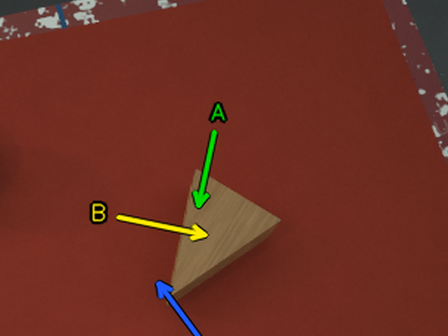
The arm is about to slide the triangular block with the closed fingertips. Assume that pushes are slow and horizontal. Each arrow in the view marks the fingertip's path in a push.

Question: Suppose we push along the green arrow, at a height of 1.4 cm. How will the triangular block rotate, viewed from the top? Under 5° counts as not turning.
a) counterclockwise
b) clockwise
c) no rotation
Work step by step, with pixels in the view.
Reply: The push goes from (214, 132) to (198, 205).
In the view, it goes mostly down.
The center of mass is at (211, 236).
The push's line passes left of the center of mass.
Pushing down, left of the center of mass, turns it counterclockwise.
Answer: a
